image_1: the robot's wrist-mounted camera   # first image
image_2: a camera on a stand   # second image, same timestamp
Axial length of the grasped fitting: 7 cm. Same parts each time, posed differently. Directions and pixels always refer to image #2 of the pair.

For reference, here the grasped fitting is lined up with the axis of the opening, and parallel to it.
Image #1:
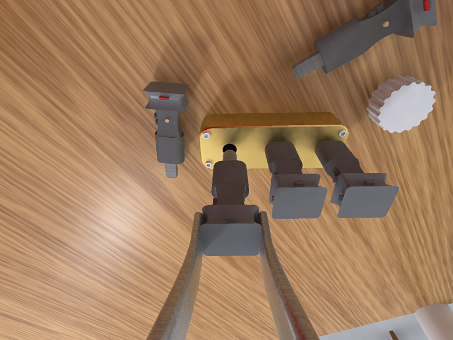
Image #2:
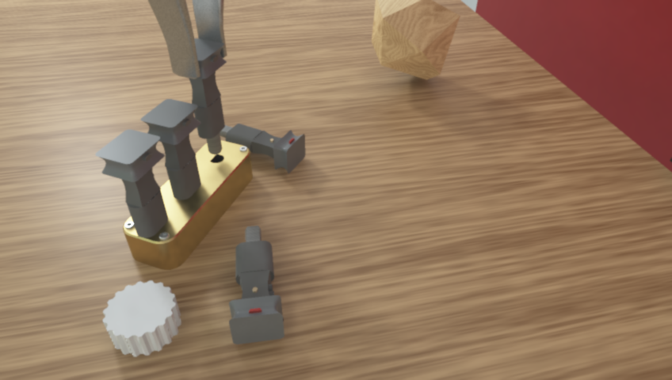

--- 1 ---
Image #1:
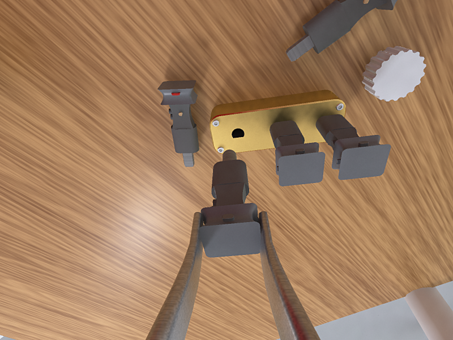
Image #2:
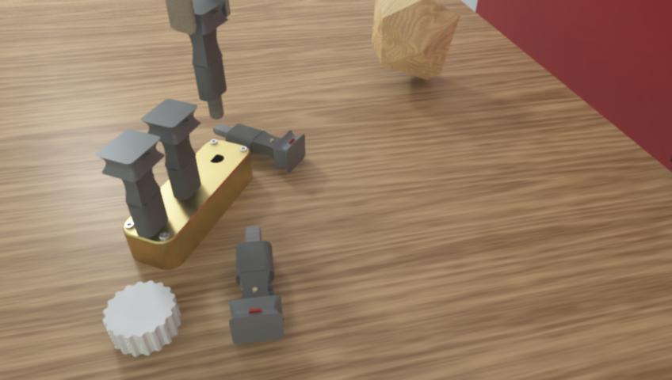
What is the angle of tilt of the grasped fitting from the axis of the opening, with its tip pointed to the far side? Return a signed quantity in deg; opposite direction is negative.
0

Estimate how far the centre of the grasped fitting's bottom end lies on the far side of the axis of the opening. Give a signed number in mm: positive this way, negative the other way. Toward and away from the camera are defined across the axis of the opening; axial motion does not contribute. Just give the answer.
+5

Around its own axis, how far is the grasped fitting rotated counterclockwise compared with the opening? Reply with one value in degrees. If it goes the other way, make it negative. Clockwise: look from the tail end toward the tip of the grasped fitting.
-1

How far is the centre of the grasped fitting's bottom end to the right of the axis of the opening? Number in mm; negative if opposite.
+5

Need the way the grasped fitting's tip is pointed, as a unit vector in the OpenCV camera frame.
[-0.01, 0.77, 0.64]

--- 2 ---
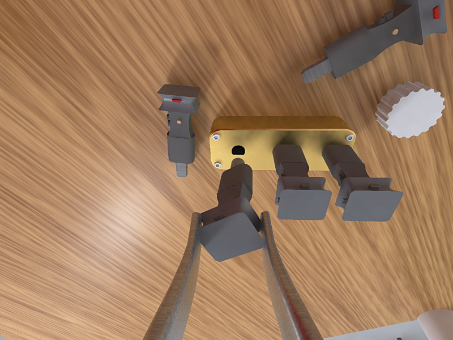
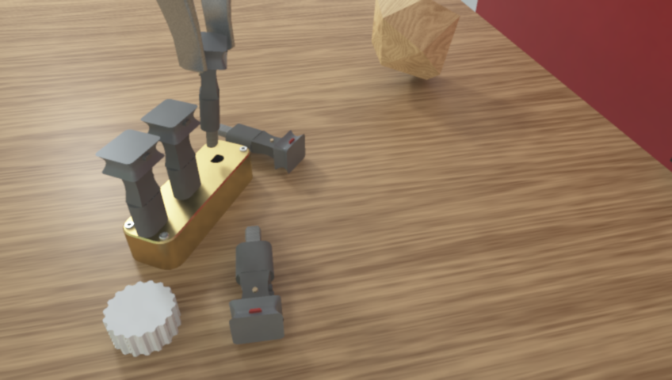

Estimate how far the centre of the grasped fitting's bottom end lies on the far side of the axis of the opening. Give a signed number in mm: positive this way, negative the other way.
+2

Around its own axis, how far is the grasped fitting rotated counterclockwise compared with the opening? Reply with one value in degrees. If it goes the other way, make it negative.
+30

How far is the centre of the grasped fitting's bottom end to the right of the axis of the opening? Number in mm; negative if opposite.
-2

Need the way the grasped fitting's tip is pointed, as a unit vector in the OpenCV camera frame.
[-0.13, 0.77, 0.63]
